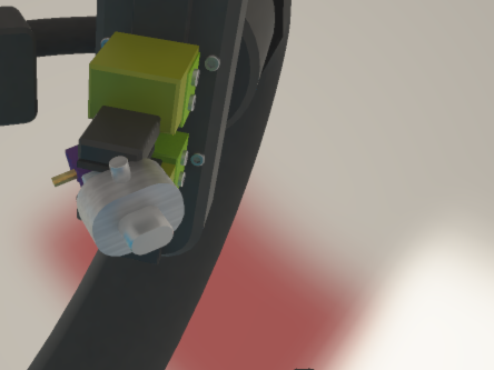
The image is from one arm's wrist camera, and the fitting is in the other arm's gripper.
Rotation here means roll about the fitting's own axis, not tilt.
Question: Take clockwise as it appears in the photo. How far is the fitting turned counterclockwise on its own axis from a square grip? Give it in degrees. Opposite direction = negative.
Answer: +15
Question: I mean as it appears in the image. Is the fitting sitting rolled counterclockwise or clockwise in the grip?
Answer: Counterclockwise
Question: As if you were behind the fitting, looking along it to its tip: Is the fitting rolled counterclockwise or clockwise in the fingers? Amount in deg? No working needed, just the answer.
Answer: Clockwise, 15 deg
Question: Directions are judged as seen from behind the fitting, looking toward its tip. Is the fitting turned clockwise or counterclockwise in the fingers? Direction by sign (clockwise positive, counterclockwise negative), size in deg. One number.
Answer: +15
